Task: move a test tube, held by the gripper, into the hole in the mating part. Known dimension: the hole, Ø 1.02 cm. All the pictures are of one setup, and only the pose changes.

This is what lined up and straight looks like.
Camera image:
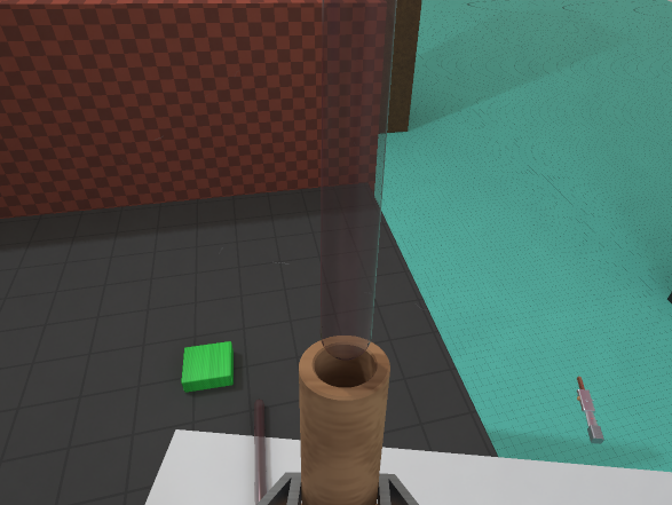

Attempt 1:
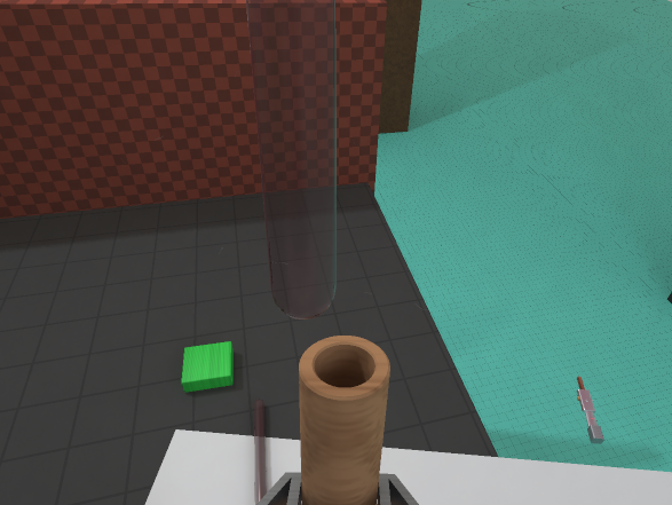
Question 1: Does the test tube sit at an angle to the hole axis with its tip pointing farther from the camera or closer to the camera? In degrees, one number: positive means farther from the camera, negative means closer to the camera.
+1

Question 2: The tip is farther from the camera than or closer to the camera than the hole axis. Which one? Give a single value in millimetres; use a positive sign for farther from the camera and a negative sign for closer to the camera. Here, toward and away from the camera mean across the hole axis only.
-7.9
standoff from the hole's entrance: 16.6 mm

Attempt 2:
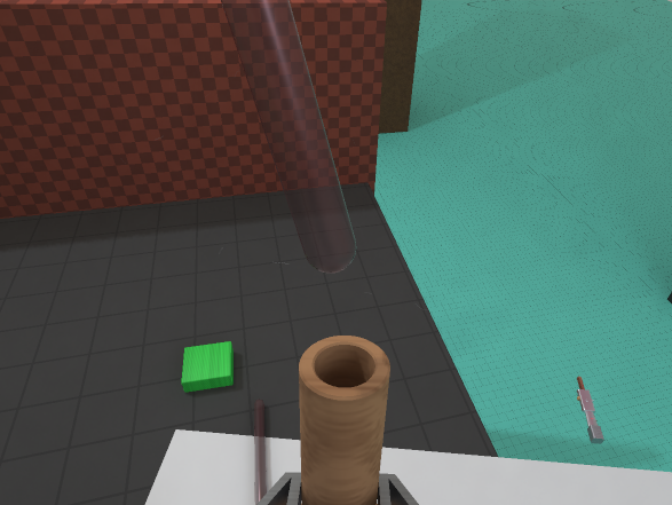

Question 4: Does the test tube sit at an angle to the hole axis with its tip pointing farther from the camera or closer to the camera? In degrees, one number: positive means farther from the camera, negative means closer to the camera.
-6

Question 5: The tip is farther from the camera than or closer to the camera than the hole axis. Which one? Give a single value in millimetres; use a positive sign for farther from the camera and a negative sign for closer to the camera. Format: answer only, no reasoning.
+5.3
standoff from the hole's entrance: 15.0 mm

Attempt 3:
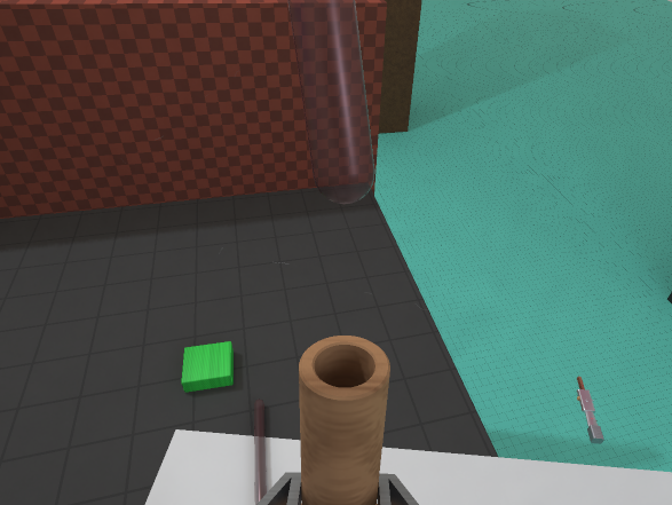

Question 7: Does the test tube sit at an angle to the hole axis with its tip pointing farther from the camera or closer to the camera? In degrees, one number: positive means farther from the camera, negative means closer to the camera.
-17

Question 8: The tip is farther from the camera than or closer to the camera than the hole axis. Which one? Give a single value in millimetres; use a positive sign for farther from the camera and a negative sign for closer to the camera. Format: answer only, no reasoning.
-0.2
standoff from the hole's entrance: 29.0 mm

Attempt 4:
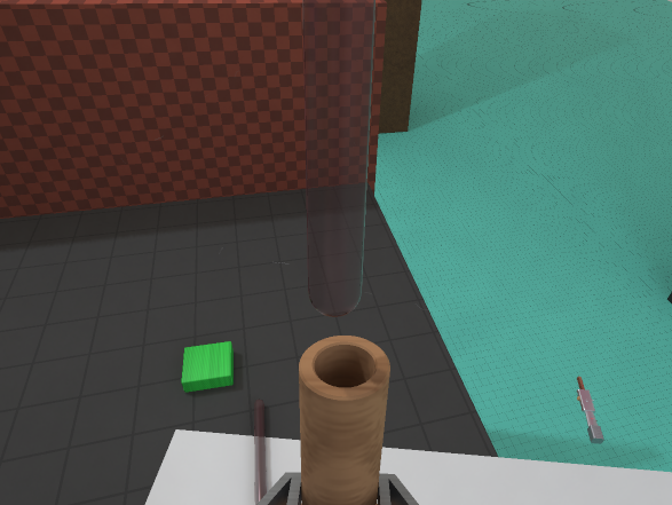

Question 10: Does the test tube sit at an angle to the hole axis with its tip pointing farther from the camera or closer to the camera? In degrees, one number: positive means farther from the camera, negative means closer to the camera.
0

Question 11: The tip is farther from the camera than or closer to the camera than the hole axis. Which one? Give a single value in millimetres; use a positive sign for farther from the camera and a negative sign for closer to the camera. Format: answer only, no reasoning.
+1.2
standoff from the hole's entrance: 9.8 mm

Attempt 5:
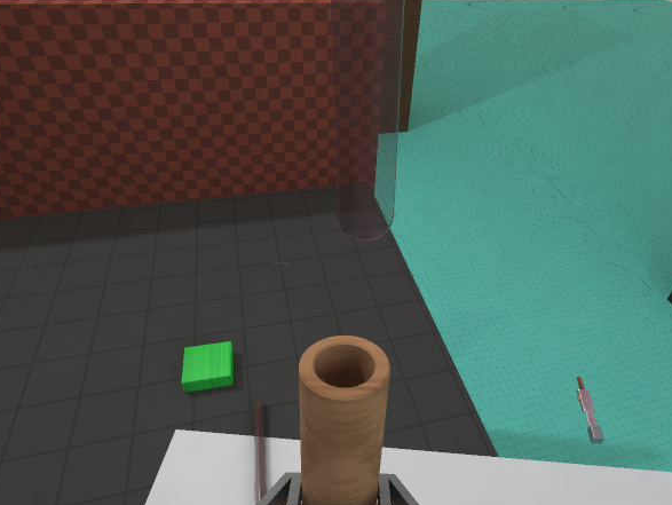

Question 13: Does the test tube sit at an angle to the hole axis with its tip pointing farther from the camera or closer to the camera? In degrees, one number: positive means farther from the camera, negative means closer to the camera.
+8

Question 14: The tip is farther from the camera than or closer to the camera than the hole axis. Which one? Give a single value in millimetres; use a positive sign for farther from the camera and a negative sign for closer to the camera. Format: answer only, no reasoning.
+4.1
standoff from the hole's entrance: 22.0 mm

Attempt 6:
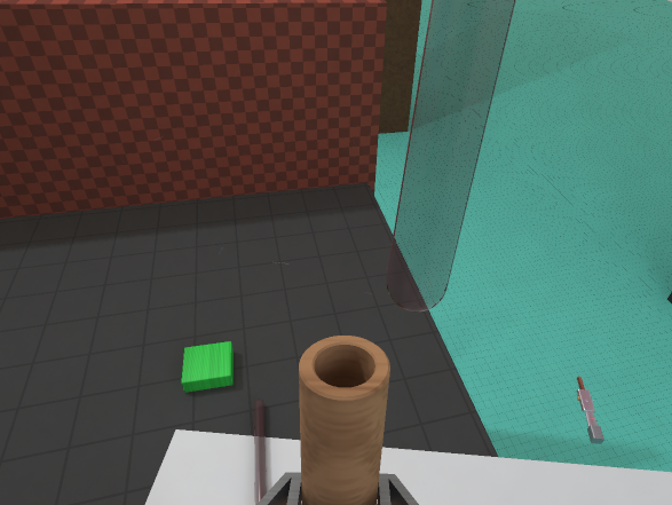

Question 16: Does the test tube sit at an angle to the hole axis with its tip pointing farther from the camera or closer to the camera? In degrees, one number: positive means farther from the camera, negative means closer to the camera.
-1

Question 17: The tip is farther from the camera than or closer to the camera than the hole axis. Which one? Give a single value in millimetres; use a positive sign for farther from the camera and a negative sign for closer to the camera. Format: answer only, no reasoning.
-5.8
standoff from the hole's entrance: 17.0 mm

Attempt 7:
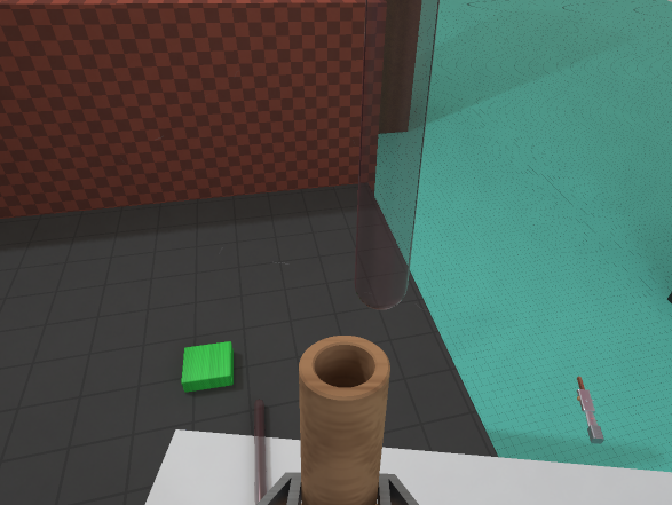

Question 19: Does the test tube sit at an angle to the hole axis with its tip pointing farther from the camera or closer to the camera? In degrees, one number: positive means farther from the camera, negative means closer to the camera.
+2

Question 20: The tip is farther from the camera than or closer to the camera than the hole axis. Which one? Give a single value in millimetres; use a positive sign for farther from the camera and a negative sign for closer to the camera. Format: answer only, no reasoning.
+2.0
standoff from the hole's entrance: 11.1 mm
